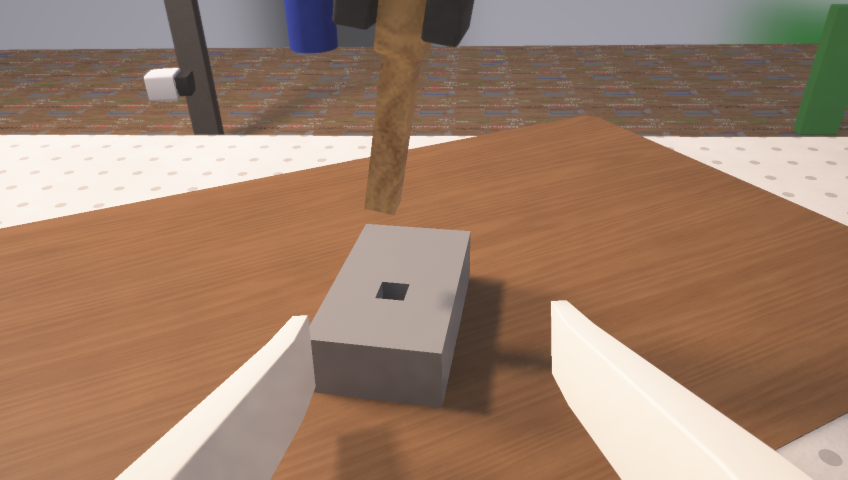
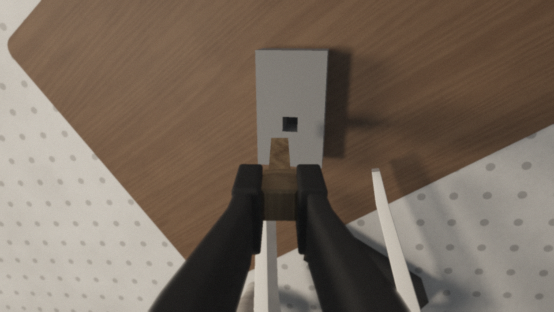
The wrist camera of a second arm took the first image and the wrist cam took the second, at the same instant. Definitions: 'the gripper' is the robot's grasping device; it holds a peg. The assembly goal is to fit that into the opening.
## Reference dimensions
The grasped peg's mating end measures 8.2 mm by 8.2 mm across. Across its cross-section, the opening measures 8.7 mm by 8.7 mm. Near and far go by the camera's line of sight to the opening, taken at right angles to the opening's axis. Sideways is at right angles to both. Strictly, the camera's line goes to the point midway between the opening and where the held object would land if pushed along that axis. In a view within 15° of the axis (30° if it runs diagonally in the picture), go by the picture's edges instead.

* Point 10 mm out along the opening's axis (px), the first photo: (391, 263)
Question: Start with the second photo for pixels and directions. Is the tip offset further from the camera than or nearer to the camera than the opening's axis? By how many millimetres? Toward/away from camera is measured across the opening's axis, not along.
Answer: 2.5 mm further
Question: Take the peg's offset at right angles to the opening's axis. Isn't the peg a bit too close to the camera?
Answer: No
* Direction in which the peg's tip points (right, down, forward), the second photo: [0.01, -0.35, 0.94]
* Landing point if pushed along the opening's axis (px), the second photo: (288, 128)
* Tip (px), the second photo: (279, 145)
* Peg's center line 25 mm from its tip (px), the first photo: (394, 118)
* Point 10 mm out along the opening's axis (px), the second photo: (287, 129)
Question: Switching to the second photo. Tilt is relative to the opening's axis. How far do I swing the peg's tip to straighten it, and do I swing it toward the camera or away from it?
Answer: 5°, toward the camera
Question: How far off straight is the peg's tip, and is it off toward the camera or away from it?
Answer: 5°, away from the camera
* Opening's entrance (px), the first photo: (392, 291)
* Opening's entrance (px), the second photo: (289, 124)
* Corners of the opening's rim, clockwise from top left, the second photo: (282, 116), (297, 117), (297, 132), (282, 131)
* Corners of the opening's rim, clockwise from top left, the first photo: (382, 281), (409, 284), (403, 300), (375, 298)
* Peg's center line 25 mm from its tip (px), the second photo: (279, 165)
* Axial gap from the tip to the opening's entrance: 30.2 mm
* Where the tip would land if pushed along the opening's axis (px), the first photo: (388, 295)
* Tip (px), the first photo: (382, 205)
